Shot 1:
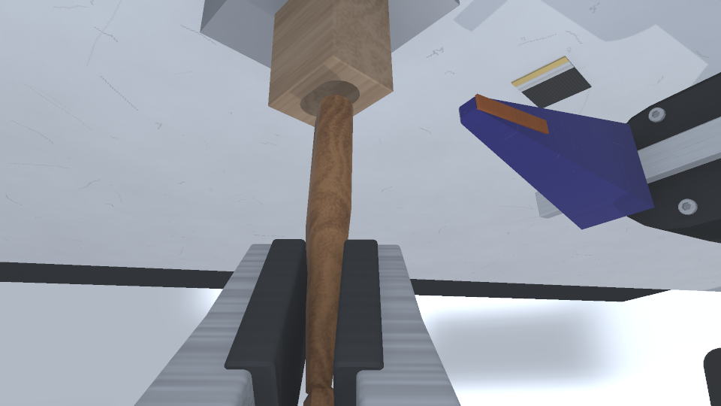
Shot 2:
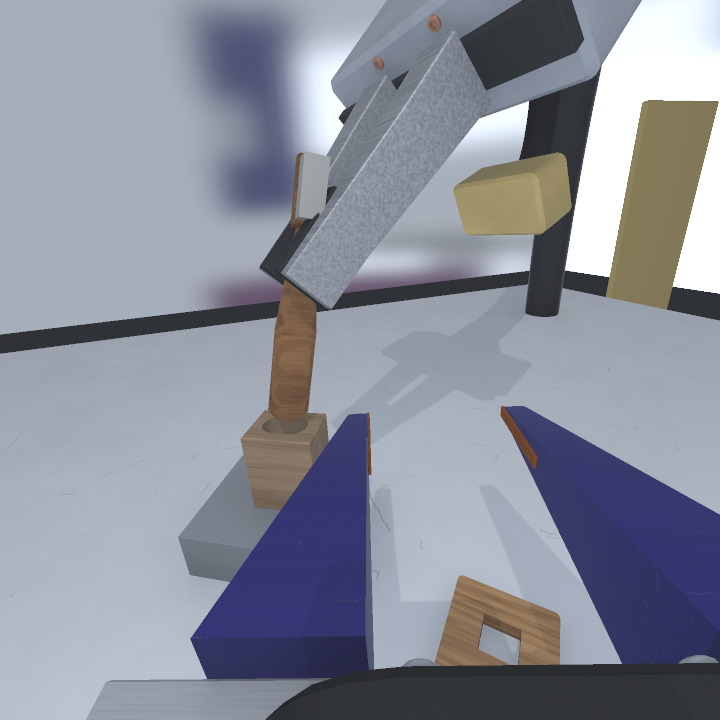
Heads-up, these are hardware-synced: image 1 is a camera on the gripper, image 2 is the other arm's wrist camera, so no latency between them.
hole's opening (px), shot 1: [329, 99]
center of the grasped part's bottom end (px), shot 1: [334, 108]
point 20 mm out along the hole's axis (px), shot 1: [328, 159]
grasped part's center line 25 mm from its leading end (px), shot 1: [330, 174]
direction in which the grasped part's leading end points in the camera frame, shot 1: [0.00, -0.80, 0.60]
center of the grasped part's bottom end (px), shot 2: [287, 418]
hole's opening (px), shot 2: [285, 425]
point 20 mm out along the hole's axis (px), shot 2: [278, 383]
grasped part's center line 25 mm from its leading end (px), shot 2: [292, 362]
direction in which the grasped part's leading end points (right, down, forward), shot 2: [-0.13, 0.97, 0.22]
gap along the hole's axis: 3.7 mm
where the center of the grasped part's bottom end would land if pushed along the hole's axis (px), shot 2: [288, 425]
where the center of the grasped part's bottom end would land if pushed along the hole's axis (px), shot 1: [334, 97]
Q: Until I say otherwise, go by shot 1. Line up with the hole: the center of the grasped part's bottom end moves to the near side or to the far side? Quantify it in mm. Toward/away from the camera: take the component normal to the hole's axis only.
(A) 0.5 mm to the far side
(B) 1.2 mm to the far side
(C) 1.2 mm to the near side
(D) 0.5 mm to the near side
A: B
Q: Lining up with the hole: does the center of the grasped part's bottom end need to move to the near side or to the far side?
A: far side
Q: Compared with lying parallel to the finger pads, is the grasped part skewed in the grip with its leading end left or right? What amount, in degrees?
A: 0°
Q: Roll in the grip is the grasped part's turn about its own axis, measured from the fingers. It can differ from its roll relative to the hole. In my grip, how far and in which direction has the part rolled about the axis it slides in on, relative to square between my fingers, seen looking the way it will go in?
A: 14° clockwise
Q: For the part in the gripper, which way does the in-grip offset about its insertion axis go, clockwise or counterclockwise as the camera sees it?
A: clockwise
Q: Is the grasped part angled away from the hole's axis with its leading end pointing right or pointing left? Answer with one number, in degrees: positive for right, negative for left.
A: +2
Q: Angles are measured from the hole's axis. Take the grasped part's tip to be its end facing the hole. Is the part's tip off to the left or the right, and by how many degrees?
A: The right, 2°
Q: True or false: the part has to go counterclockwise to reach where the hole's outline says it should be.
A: False.
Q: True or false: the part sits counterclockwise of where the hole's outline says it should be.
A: True.
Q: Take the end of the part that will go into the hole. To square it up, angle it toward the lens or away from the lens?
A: Toward the lens
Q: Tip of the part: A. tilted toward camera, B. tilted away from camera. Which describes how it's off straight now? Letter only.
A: B
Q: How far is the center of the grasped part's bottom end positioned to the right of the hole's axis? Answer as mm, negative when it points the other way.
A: +1.4
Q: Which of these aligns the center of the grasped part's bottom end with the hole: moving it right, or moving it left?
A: left
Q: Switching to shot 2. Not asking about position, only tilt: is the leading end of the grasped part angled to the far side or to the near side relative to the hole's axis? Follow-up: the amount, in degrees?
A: 5° to the near side
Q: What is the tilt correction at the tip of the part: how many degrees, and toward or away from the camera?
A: 5° away from the camera
